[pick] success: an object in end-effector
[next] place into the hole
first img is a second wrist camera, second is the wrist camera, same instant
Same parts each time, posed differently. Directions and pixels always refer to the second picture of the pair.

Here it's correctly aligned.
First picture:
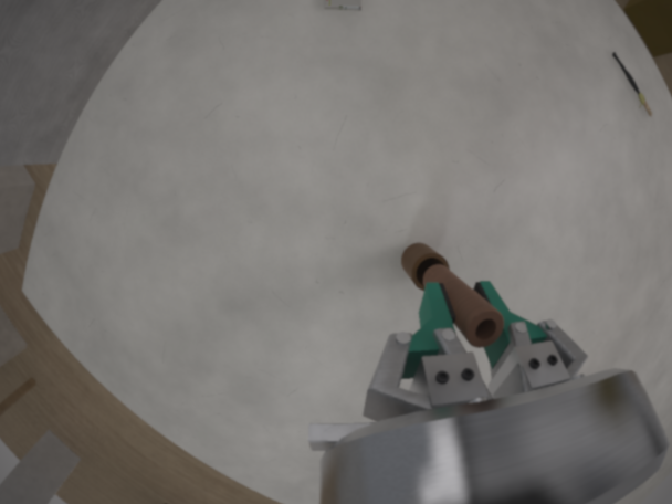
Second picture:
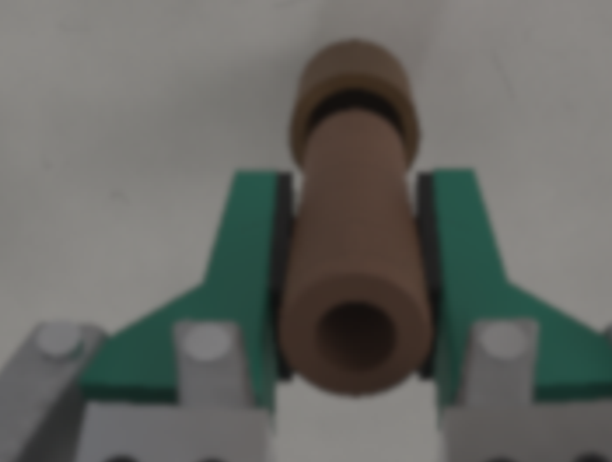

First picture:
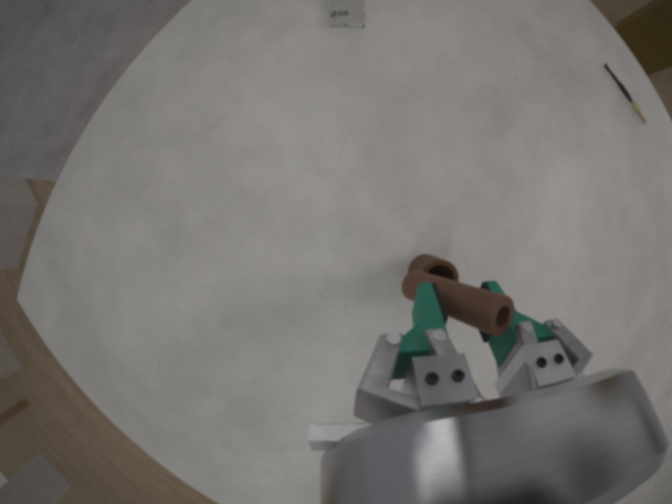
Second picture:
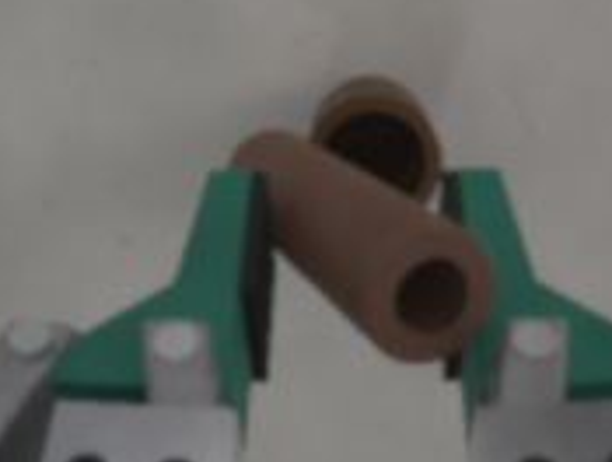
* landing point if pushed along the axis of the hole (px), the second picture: [275, 170]
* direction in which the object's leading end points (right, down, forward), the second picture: [-0.36, -0.13, 0.92]

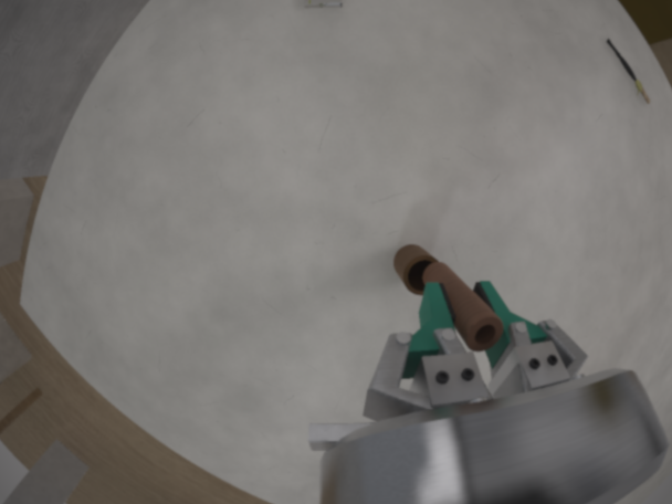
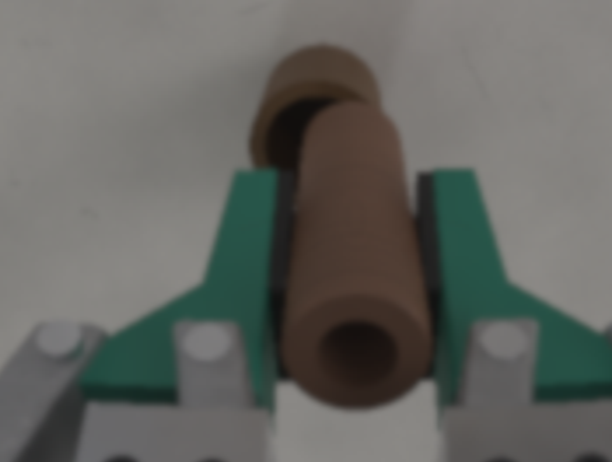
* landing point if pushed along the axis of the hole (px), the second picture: [352, 138]
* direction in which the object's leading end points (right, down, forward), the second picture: [0.00, -0.31, 0.95]

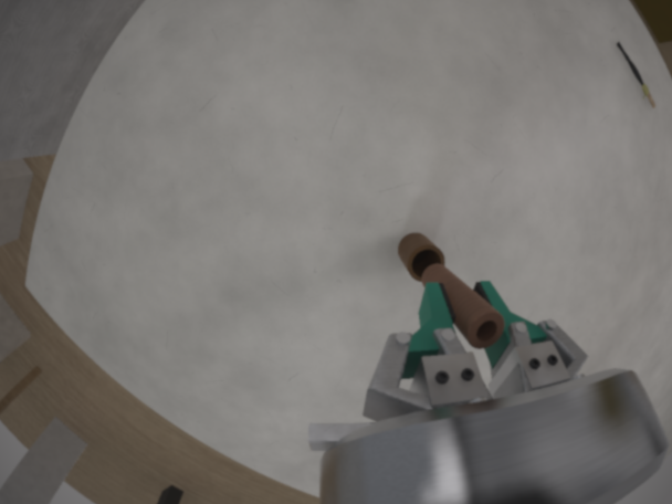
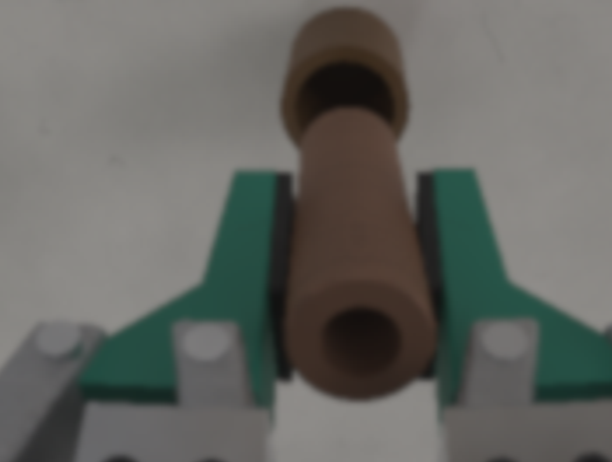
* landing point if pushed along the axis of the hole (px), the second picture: [349, 120]
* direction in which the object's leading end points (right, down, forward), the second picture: [-0.02, -0.27, 0.96]
